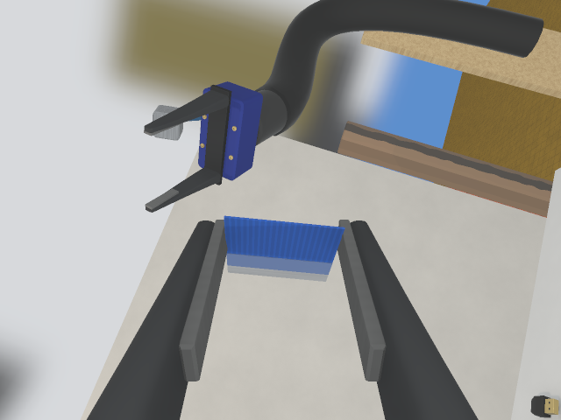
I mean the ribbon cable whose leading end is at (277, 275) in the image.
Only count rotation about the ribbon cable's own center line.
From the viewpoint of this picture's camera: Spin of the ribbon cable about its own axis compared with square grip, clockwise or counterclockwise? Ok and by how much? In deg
4° clockwise
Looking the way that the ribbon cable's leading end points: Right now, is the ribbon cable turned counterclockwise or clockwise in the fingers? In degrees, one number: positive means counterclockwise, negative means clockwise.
-4
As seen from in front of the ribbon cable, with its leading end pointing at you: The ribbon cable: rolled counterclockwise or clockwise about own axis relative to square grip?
counterclockwise
